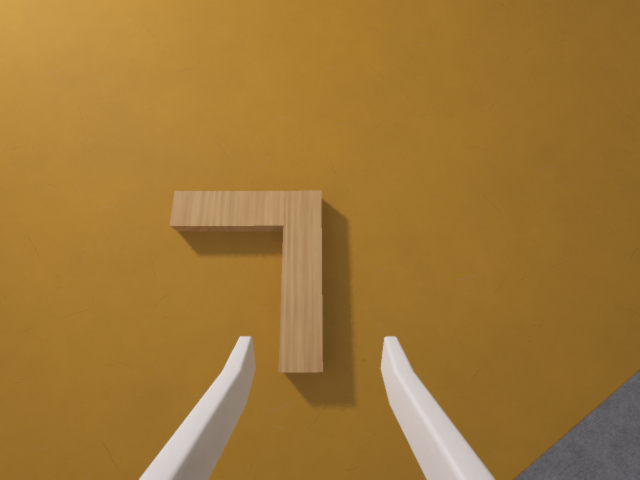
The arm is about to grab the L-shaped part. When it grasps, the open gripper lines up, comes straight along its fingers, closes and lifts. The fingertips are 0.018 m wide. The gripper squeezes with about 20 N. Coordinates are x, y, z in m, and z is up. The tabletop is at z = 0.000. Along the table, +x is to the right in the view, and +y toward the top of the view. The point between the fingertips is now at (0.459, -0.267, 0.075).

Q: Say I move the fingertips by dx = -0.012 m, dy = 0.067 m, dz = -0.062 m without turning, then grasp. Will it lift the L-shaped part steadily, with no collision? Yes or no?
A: Yes
